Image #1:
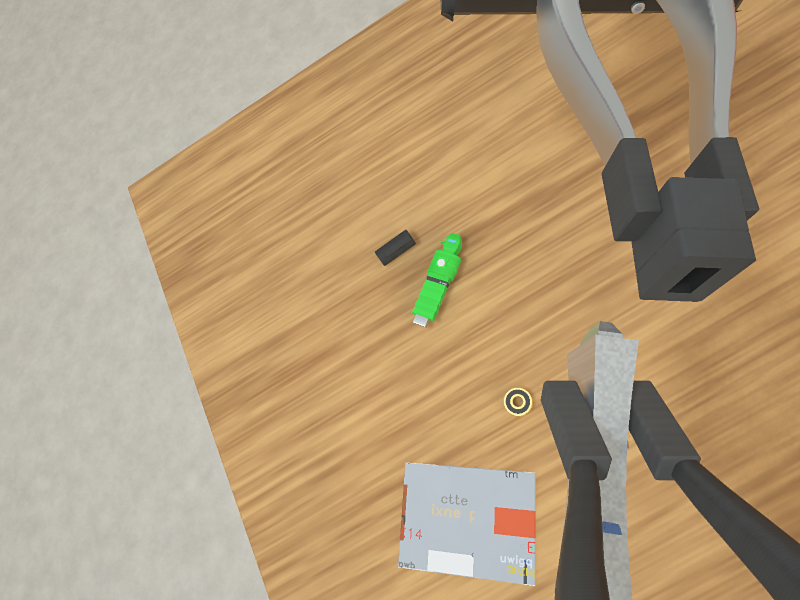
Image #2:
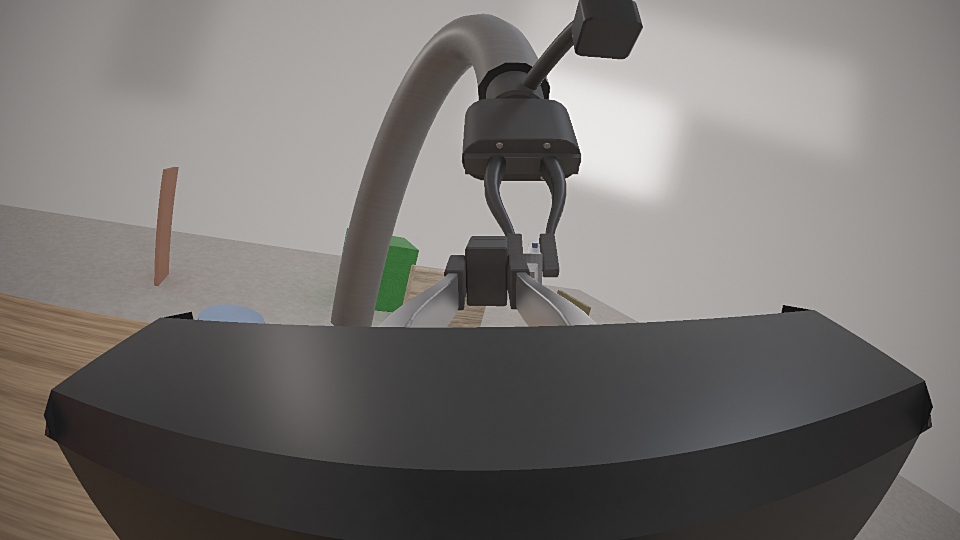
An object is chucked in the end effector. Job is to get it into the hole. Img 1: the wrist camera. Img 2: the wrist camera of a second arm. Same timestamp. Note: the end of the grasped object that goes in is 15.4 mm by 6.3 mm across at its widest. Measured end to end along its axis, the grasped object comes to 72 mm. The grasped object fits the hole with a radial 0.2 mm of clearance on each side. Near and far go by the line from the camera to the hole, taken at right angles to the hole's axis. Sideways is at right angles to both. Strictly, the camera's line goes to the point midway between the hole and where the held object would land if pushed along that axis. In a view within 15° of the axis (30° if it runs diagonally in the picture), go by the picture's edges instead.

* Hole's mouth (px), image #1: (692, 281)
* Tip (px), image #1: (600, 325)
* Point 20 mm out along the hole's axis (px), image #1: (706, 352)
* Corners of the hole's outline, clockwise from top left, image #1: (666, 292), (695, 267), (722, 268), (690, 293)
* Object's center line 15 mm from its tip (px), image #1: (598, 377)
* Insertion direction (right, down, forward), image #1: [0.04, -0.92, 0.38]
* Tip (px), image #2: (531, 279)
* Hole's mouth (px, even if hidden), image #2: (489, 263)
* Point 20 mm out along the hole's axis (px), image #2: (490, 253)
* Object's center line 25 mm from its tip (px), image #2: (533, 270)
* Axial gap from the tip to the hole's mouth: 9.5 mm
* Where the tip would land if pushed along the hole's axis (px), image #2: (532, 285)
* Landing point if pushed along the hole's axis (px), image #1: (597, 294)

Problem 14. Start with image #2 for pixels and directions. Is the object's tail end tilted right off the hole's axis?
Yes

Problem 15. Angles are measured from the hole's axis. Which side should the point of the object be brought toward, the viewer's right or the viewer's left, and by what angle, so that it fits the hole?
The viewer's right, 6°

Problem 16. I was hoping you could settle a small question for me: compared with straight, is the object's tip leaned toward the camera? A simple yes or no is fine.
Yes

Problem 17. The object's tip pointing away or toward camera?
toward

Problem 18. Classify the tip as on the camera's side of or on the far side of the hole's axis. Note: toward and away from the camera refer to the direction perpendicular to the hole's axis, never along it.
Far side

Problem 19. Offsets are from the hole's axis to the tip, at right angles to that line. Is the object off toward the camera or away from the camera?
away from the camera

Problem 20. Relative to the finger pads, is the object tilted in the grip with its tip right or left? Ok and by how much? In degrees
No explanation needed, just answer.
8 degrees left

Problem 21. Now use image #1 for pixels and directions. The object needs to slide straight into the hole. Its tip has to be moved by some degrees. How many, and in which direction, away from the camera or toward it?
3 degrees, away from the camera.

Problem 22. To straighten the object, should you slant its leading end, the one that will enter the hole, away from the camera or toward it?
away

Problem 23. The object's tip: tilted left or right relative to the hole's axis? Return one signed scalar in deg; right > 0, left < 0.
8

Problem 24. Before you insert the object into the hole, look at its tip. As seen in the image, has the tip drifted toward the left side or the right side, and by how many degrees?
The right side, 8 degrees
